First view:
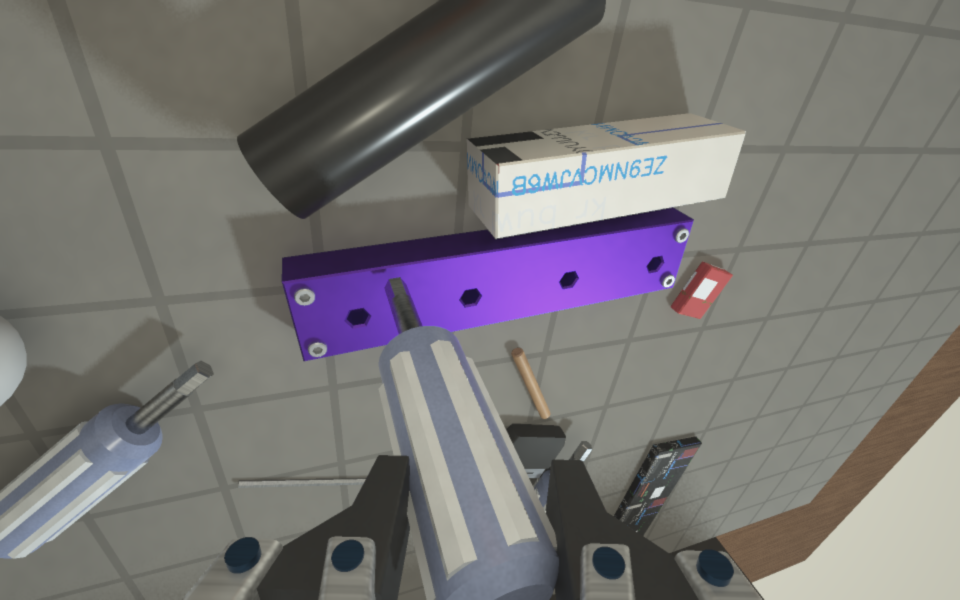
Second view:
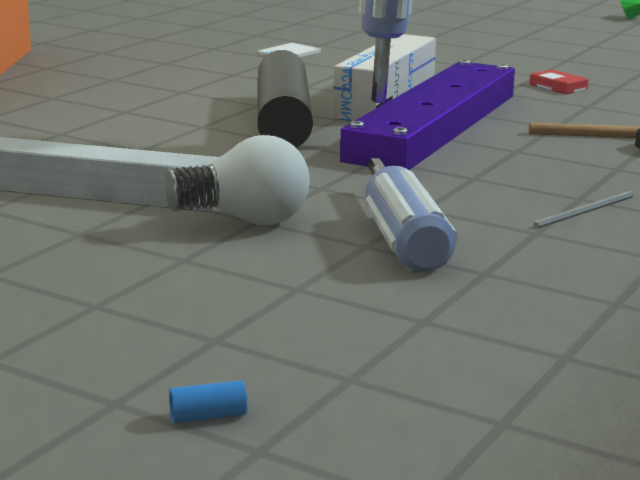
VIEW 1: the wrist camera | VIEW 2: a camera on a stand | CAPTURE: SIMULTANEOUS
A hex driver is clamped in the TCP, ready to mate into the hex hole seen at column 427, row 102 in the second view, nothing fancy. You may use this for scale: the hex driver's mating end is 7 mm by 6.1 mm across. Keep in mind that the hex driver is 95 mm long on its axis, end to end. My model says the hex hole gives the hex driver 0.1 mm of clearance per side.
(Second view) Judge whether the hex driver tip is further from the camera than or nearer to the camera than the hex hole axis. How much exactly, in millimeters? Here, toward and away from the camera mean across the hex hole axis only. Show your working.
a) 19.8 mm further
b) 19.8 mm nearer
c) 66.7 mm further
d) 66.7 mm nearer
The second view: tip at (378, 101), hex hole at (427, 102)
The first view: tip at (395, 285), hex hole at (470, 297)
Let g be the gap along the axis, d the offset away from the second view's camera, and s the offset to the right in the second view
s ≈ -22.9 mm
In the second view it looks -0.3 mm out along the axis: 0.97 g + 0.25 d = -0.3
In the first view it looks -18.7 mm across the axis (right is positive): 1.0 d - 0.05 s = -18.7
Solving: g = 4.8 mm, d = -19.8 mm
Final answer: b

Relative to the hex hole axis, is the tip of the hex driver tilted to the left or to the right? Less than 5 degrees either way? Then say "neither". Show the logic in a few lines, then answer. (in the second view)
Tip at (378, 101)
30 mm back along its center line: (383, 38)
If it were straight, that would be at (380, 38)
The difference has a component of 2.5 px to the right
At about 2.18 px/mm, that's 2.5 / 2.18 = 1.1 mm
Its tail end leans asin(1.1 / 30) = 2° that way, so its tip points to the left
Final answer: neither

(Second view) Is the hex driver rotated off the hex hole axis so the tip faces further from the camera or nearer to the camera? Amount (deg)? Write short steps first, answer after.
Tip at (378, 101)
30 mm back along its center line: (383, 38)
If it were straight, that would be at (380, 38)
The difference has a component of 0.1 px nearer to the camera
At about 0.46 px/mm, that's 0.1 / 0.46 = 0.2 mm
Its tail end leans asin(0.2 / 30) = 0° that way
Final answer: 0 degrees

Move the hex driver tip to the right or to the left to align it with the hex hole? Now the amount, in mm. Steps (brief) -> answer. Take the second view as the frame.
Tip at (378, 101), hex hole at (427, 102)
Gap along the axis ≈ 5.1 mm
Pushed straight in, it lands at (378, 112)
Its miss has a component of 48.2 px to the left
Scale that way ≈ 2.11 px/mm
Offset = 48.2 / 2.11 = 22.8 mm
Final answer: 22.8 mm right
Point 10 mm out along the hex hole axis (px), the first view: (479, 313)
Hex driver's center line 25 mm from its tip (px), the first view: (412, 335)
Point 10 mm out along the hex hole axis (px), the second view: (427, 82)
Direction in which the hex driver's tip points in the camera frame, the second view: [-0.05, 0.93, 0.37]
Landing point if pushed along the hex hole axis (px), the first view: (392, 277)

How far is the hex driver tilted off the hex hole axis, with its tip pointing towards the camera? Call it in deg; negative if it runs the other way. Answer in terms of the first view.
2
